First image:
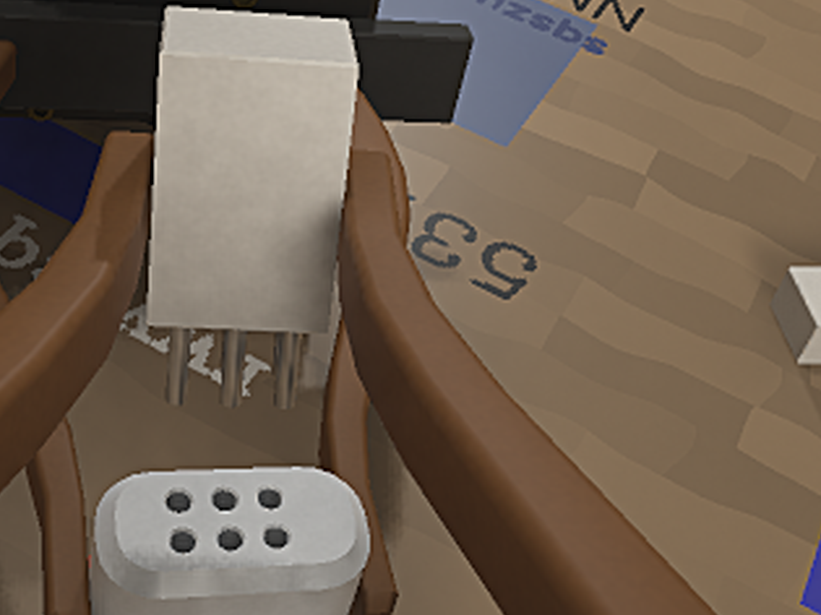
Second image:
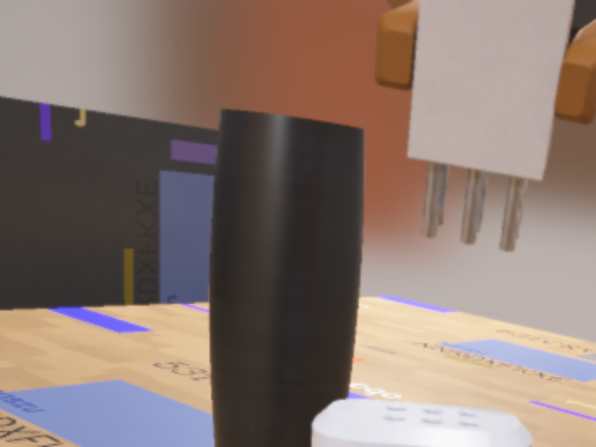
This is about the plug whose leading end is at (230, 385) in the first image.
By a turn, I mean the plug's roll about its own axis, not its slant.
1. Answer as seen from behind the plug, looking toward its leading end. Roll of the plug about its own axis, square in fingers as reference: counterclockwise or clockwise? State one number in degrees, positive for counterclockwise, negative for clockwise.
3
